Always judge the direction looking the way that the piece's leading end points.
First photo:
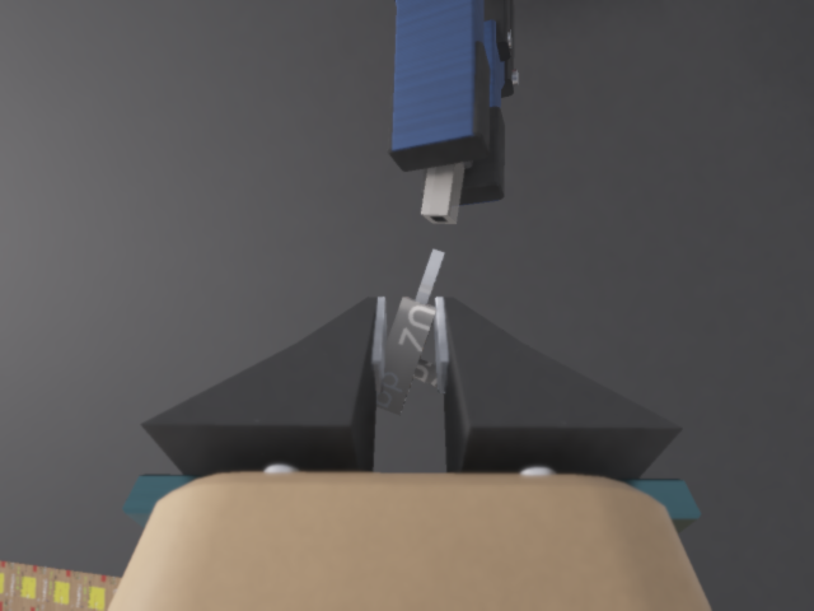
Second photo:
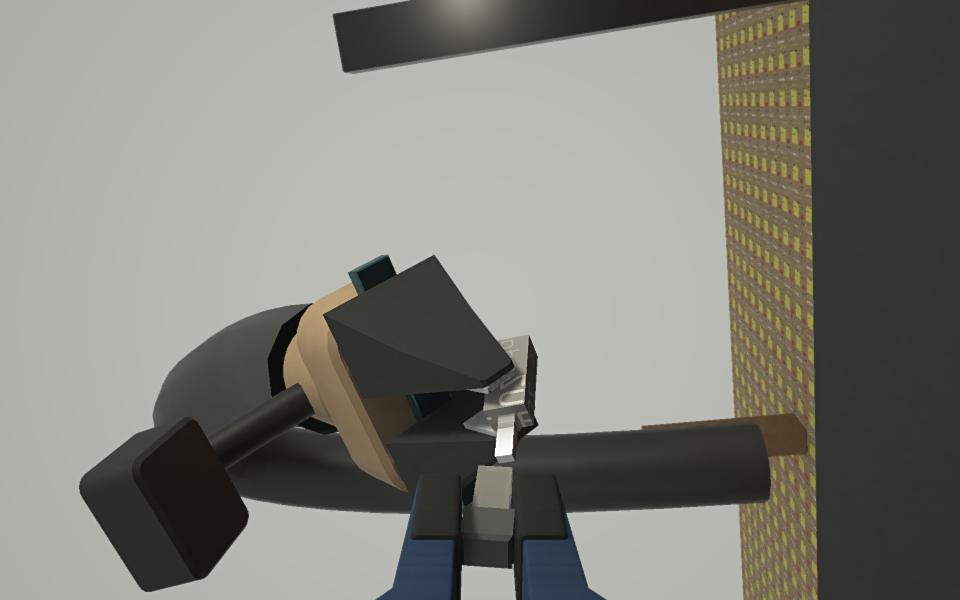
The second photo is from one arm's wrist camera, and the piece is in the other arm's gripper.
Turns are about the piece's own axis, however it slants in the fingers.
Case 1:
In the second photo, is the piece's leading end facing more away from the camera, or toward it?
toward
